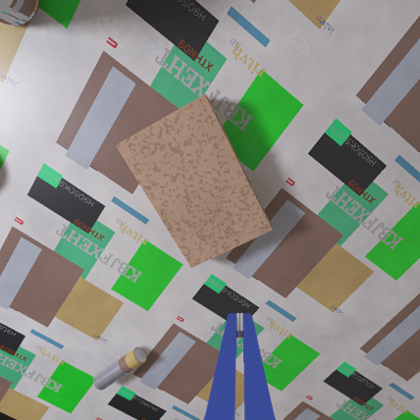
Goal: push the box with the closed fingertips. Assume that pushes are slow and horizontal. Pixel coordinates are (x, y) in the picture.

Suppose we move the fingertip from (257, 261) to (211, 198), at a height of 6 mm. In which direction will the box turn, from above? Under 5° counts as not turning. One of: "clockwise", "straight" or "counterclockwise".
straight
